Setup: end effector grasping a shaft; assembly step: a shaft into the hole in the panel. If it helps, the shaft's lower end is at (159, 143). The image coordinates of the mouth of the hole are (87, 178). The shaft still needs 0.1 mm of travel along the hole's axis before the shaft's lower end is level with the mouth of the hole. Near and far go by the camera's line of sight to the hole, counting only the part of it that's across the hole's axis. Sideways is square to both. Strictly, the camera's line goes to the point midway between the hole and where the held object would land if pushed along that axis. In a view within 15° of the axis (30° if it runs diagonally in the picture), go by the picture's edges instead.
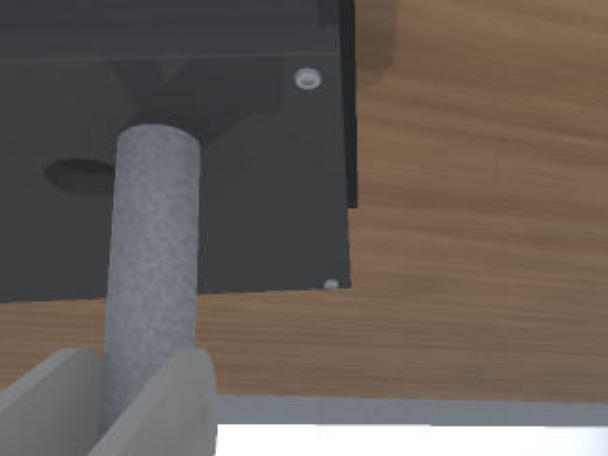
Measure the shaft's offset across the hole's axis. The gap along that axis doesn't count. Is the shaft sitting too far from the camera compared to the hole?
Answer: No

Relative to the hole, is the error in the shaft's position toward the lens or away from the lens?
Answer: Toward the lens

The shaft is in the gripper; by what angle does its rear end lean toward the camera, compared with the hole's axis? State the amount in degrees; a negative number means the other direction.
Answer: 0
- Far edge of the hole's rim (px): (87, 196)
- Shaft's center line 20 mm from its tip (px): (155, 242)
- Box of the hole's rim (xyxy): [44, 158, 128, 196]
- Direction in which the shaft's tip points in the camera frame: [-0.06, -0.94, 0.32]
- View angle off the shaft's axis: 59 degrees
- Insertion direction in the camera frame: [-0.06, -0.94, 0.32]
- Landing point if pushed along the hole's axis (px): (159, 142)
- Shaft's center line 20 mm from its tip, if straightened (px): (155, 242)
